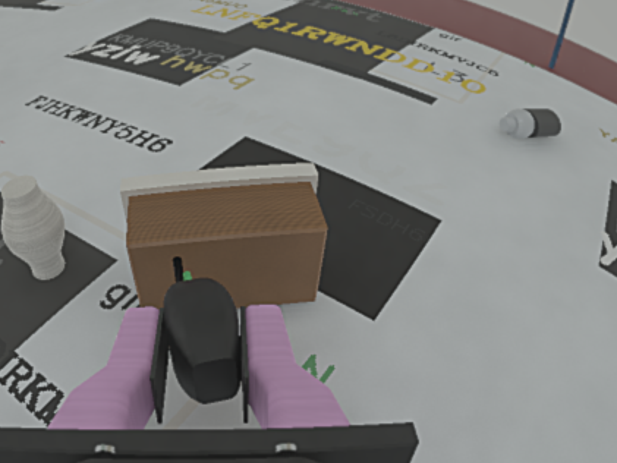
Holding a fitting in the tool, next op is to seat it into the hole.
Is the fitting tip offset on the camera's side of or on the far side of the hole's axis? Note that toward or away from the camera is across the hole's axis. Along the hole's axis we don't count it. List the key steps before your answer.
Tip at (188, 287), hole at (178, 270)
Gap along the axis ≈ 10.6 mm
Pushed straight in, it lands at (186, 262)
Its miss has a component of 7.5 px towards the camera
Scale that way ≈ 2.18 px/mm
Offset = 7.5 / 2.18 = 3.4 mm
Answer: camera's side
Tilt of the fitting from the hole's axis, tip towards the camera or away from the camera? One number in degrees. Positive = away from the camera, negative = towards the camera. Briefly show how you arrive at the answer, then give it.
Tip at (188, 287)
30 mm back along its center line: (206, 349)
If it were straight, that would be at (194, 369)
The difference has a component of 15.9 px towards the camera
At about 2.13 px/mm, that's 15.9 / 2.13 = 7.5 mm
Its back end leans asin(7.5 / 30) = 14° that way, so its tip points away from the camera
Answer: 14
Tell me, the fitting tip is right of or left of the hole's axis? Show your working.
Tip at (188, 287), hole at (178, 270)
Gap along the axis ≈ 10.6 mm
Pushed straight in, it lands at (186, 262)
Its miss has a component of 8.5 px right
Scale that way ≈ 3.12 px/mm
Offset = 8.5 / 3.12 = 2.7 mm
Answer: right
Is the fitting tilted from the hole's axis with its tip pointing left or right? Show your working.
Tip at (188, 287)
30 mm back along its center line: (206, 349)
If it were straight, that would be at (194, 369)
The difference has a component of 12.4 px right
At about 3.79 px/mm, that's 12.4 / 3.79 = 3.3 mm
Its back end leans asin(3.3 / 30) = 6° that way, so its tip points left
Answer: left
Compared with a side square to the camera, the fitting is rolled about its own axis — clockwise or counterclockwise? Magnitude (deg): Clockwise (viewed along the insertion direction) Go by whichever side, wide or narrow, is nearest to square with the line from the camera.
7° clockwise
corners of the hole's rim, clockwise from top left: (171, 257), (181, 256), (185, 283), (175, 284)
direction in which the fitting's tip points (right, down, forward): [-0.22, -0.61, 0.76]
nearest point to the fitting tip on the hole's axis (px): (180, 295)
